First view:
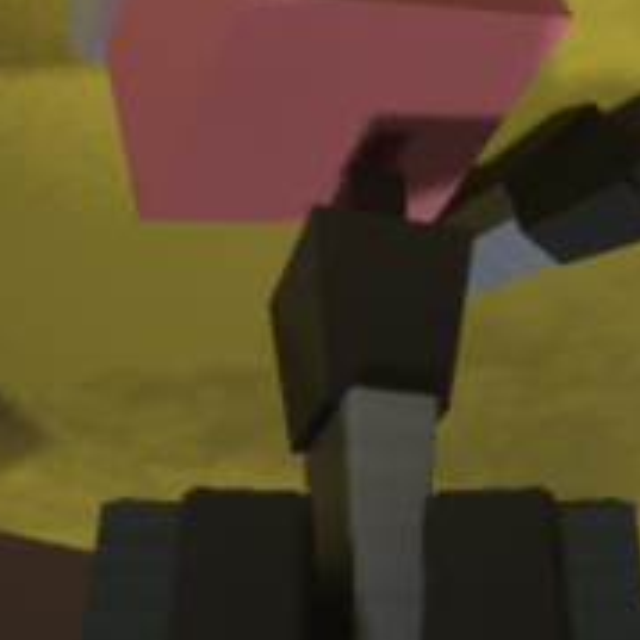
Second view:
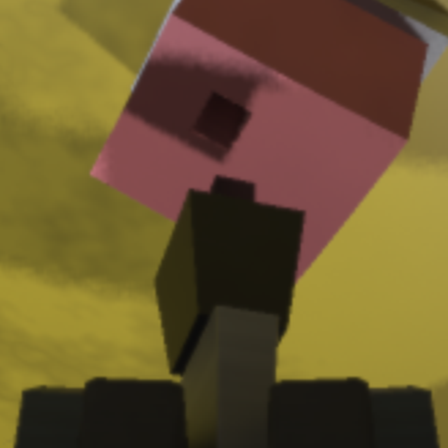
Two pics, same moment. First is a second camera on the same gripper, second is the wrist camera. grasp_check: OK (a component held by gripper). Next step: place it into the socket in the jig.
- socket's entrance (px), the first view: (376, 156)
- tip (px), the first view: (367, 187)
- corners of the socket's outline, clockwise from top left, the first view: (366, 132), (415, 133), (385, 179), (337, 178)
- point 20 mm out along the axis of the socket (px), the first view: (439, 319)
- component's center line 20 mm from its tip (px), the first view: (367, 372)
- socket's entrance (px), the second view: (220, 122)
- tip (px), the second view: (227, 196)
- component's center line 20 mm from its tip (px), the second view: (227, 313)
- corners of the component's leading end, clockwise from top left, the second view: (215, 173), (255, 181), (238, 219), (200, 211)
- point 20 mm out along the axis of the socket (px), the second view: (170, 217)
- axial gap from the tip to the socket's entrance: 7.5 mm
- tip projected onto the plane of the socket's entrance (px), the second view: (243, 162)
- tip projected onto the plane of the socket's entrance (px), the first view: (345, 127)
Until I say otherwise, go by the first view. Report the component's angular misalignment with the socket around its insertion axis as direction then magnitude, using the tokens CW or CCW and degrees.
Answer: CCW 8
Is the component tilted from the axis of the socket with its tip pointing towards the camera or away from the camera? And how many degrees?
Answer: 6 deg away
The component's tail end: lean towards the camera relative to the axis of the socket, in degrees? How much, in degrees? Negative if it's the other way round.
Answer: 6
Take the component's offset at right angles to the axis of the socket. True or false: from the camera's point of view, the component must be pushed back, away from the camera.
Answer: True
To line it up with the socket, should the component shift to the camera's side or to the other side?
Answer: the other side
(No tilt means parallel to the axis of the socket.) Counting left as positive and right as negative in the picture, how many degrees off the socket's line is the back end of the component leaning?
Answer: 16°
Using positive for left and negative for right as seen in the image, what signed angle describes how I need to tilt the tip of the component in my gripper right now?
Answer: 16°
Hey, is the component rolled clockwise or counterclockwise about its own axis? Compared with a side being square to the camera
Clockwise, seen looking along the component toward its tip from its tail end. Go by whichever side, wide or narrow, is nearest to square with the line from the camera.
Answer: clockwise
